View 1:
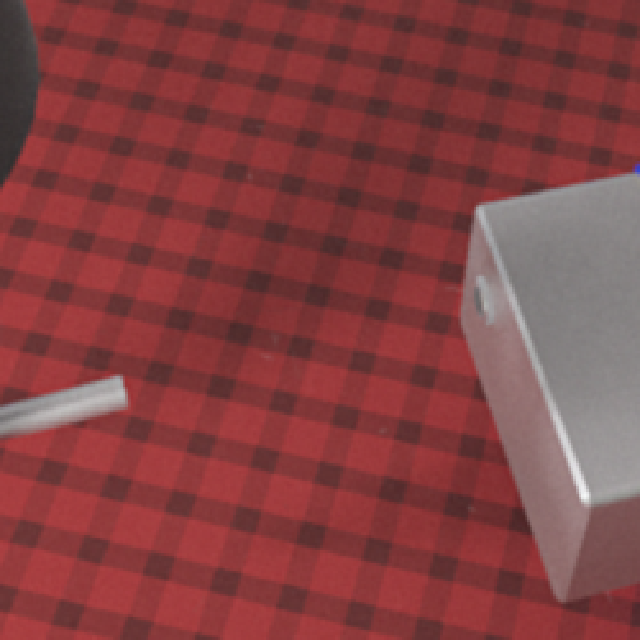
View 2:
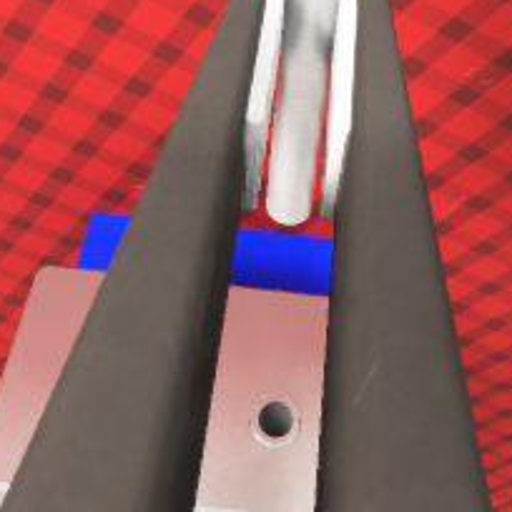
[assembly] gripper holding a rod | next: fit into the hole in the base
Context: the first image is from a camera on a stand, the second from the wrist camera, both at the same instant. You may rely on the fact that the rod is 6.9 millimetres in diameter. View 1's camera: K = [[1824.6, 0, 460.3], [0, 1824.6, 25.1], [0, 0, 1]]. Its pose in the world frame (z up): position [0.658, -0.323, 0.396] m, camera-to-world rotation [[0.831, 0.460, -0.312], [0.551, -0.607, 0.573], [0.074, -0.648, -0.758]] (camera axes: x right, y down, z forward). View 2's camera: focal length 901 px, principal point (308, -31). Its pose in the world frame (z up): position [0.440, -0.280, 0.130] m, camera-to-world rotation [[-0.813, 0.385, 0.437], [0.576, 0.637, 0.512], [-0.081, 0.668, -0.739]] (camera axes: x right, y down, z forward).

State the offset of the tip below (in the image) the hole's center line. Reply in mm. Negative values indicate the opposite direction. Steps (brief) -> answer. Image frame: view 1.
Tip at (125, 391), hole at (478, 302)
Gap along the axis ≈ 77.8 mm
Pushed straight in, it lands at (480, 312)
Its miss has a component of 10.3 px down in the image
Scale that way ≈ 4.63 px/mm
Offset = 10.3 / 4.63 = 2.2 mm
=> +2.2
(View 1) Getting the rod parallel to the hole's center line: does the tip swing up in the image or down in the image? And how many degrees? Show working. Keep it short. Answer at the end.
Tip at (125, 391)
20 mm back along its center line: (28, 416)
If it were straight, that would be at (27, 413)
The difference has a component of 3.6 px down in the image
At about 4.92 px/mm, that's 3.6 / 4.92 = 0.7 mm
Its tail end leans asin(0.7 / 20) = 2° that way, so its tip points up in the image
=> Down, 2°
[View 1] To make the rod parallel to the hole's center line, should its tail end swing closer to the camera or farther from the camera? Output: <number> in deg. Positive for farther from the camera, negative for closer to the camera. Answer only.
-4
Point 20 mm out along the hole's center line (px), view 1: (390, 321)
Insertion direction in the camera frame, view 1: [0.95, -0.17, 0.24]
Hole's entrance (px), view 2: (275, 419)
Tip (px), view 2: (289, 205)
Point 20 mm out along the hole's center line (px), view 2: (280, 378)
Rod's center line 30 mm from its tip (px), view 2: (305, 61)
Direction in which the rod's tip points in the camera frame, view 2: [-0.08, 0.79, 0.61]
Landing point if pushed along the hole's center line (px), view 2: (266, 413)
